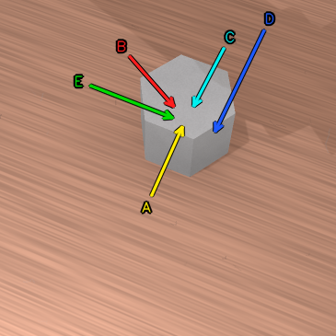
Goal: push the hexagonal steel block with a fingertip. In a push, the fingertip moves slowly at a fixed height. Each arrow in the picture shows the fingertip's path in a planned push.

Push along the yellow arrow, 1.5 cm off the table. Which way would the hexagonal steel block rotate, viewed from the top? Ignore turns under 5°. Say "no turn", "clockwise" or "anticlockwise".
no turn
